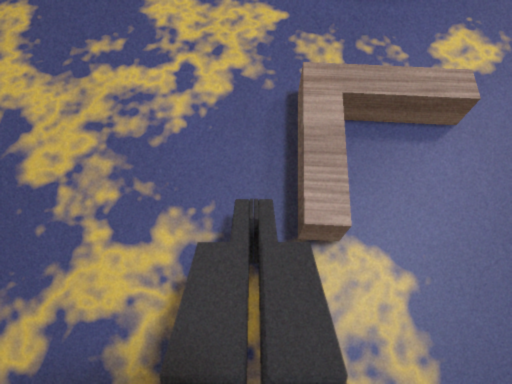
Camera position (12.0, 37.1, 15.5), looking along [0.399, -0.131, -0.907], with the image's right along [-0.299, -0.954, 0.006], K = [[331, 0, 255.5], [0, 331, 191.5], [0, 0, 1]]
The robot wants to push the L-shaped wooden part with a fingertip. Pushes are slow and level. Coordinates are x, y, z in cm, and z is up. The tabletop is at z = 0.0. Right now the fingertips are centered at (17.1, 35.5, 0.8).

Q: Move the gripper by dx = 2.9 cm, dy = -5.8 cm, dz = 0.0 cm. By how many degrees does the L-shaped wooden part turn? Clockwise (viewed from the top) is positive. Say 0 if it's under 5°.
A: -20

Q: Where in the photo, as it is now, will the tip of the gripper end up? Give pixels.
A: (342, 139)

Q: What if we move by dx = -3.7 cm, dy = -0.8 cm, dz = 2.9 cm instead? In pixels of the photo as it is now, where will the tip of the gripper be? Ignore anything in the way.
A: (308, 280)

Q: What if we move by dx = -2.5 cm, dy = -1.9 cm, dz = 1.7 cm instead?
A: (316, 249)

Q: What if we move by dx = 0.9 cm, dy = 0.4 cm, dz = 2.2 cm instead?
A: (237, 184)
